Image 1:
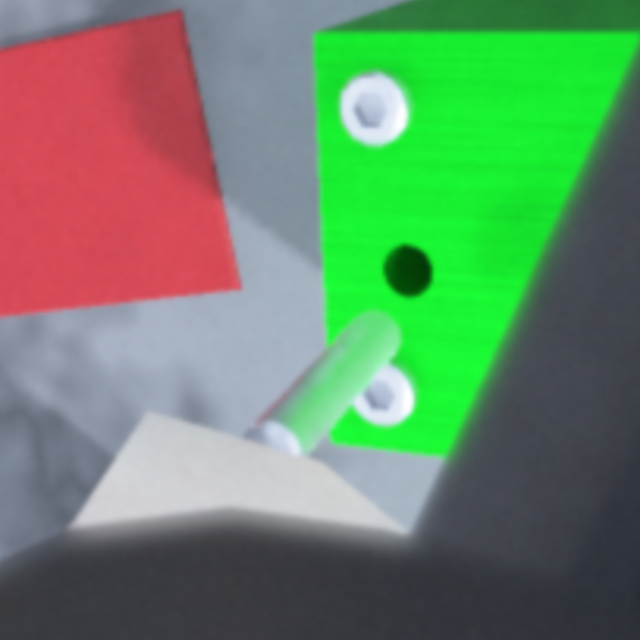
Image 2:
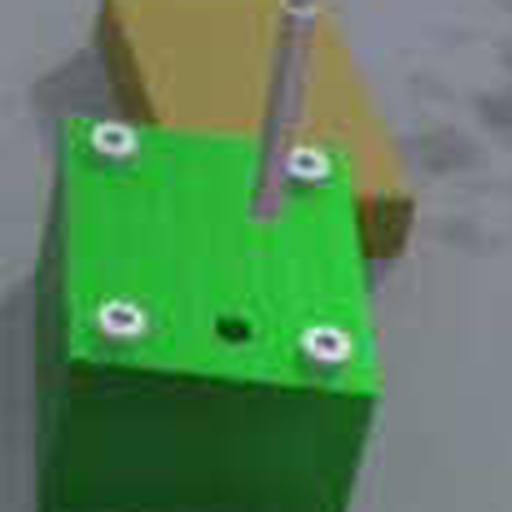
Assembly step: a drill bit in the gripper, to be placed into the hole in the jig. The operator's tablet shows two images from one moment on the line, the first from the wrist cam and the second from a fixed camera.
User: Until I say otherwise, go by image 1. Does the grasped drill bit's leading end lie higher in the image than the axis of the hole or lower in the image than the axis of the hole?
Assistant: Lower
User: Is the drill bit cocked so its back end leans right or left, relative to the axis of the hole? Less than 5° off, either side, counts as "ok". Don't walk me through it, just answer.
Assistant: Right
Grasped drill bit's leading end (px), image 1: (376, 334)
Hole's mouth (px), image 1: (407, 271)
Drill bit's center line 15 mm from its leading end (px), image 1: (318, 398)
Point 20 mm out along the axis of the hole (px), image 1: (295, 342)
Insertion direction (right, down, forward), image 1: [0.50, -0.41, 0.77]
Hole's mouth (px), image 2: (232, 330)
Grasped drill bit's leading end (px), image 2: (262, 216)
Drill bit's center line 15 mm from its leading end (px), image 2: (284, 95)
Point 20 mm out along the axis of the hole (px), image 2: (265, 189)
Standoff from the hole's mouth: 13.6 mm
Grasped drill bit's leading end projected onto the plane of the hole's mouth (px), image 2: (240, 311)
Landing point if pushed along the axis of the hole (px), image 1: (447, 286)
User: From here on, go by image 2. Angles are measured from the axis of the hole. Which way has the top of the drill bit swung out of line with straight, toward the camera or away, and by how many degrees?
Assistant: Away from the camera, 10°
